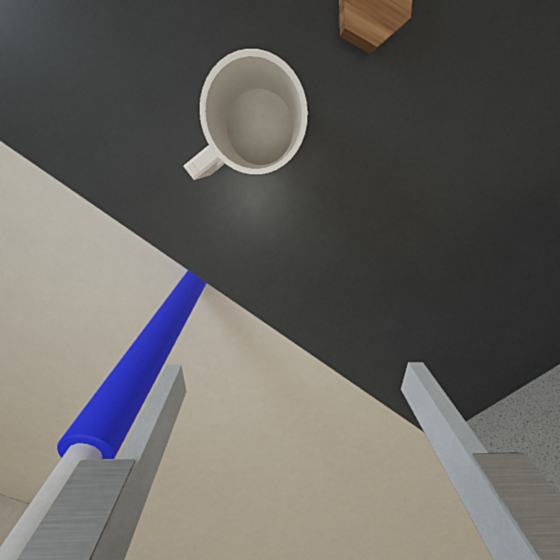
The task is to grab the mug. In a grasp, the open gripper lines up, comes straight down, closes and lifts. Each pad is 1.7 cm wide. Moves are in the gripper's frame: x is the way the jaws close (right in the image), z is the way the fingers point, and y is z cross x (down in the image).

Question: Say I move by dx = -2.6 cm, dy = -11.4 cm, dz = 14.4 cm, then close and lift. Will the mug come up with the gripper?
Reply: Yes.

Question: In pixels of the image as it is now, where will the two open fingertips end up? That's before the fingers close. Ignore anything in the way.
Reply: (185, 128) and (319, 129)

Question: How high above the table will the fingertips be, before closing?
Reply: 6.1 cm

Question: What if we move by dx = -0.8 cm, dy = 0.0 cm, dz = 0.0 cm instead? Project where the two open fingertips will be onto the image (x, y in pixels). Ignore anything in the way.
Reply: (166, 378) and (387, 376)

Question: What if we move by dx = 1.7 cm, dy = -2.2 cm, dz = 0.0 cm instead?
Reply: (216, 341) and (452, 339)

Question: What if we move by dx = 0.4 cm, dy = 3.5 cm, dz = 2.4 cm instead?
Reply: (210, 391) and (381, 389)
